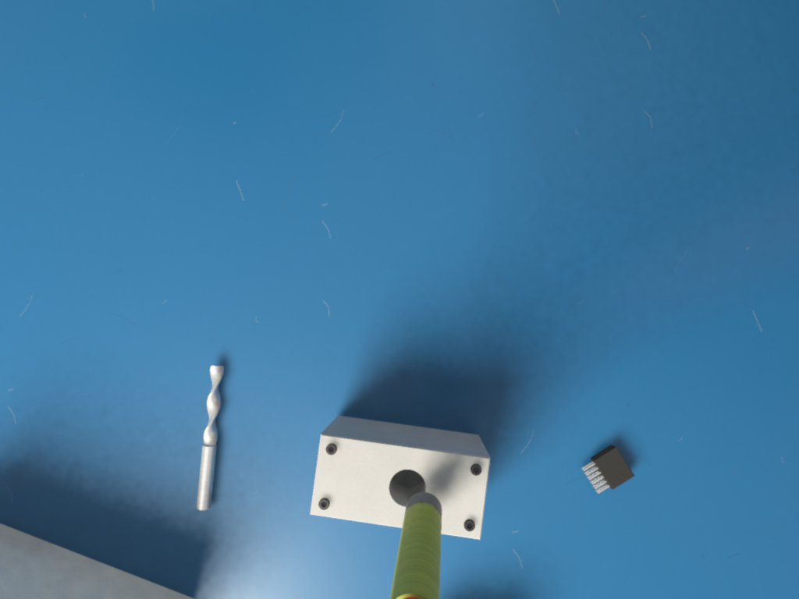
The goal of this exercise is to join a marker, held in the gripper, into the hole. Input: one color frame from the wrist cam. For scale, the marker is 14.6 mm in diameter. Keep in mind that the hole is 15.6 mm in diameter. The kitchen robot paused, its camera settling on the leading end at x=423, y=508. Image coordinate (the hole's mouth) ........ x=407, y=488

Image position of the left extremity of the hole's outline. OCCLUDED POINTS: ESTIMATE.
x=389, y=487

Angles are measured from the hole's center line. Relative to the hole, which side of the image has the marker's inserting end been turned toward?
Right

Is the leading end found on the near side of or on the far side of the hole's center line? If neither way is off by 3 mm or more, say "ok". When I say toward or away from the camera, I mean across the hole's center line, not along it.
far side

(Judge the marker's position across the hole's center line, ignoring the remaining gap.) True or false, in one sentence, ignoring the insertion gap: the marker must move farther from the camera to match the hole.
False, it must not move farther from the camera.

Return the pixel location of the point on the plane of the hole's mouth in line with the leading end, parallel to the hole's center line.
x=423, y=502

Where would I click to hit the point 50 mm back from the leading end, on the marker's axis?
x=416, y=586

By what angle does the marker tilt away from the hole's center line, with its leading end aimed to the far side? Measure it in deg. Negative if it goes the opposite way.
-8

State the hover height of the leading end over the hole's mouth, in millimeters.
7.0 mm

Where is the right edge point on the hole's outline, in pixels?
x=426, y=489
